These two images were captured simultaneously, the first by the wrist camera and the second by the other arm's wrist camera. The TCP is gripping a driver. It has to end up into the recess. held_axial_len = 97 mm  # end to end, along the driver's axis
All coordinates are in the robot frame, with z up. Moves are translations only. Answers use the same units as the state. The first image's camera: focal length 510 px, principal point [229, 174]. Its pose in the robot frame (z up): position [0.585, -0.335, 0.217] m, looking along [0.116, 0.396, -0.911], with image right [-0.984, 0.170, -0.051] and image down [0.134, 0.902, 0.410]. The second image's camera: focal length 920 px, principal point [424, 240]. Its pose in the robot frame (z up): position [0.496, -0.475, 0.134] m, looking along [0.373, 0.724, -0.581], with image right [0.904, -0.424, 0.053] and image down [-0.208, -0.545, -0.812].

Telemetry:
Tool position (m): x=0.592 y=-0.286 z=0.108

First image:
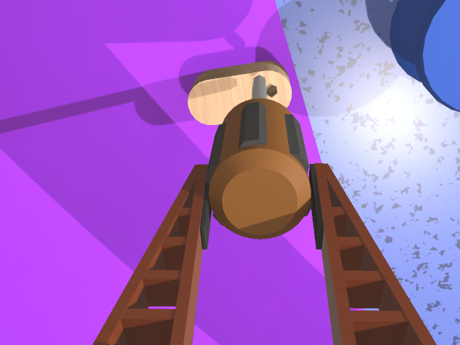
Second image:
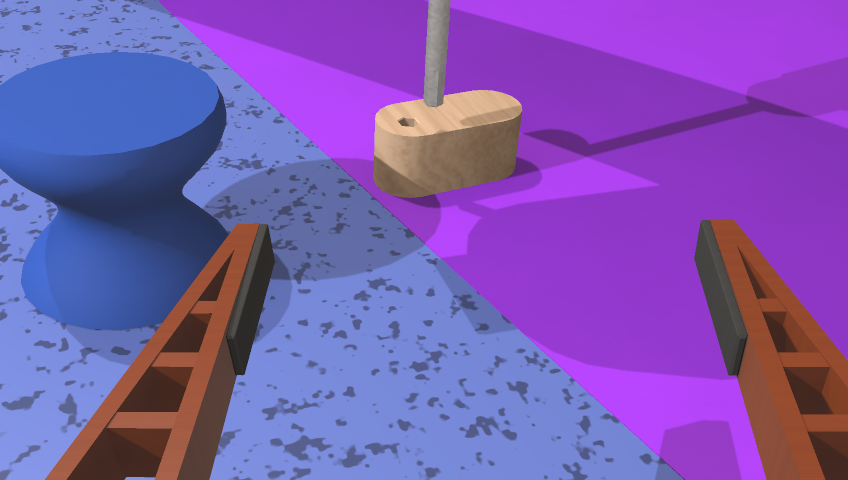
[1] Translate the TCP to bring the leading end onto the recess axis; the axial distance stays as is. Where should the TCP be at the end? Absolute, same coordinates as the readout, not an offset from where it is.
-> x=0.588 y=-0.280 z=0.108

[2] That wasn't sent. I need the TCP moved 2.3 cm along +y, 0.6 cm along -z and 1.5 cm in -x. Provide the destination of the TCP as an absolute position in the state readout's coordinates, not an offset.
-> x=0.577 y=-0.263 z=0.102
